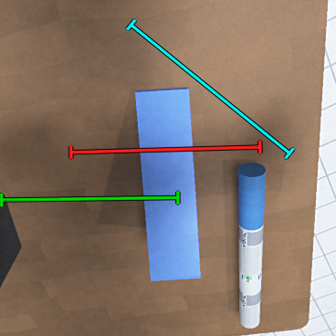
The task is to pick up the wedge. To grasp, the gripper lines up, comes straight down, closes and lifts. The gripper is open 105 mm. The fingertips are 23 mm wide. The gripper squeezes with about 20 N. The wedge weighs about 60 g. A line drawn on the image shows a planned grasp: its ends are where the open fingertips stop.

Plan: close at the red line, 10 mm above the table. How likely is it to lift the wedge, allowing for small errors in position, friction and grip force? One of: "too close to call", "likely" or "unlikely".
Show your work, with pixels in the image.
Open fingertips: (70, 152) and (260, 147)
Way in: clear.
The fingers overlap it by 12 mm from their tips.
Width at the pads: 28 mm
Once gripped, the pads press on it head-on.
Weight: about 60 g
Center of mass: (171, 200), 30 mm horizontally from the middle of where it's gripped
The pads can hold that.
Answer: likely
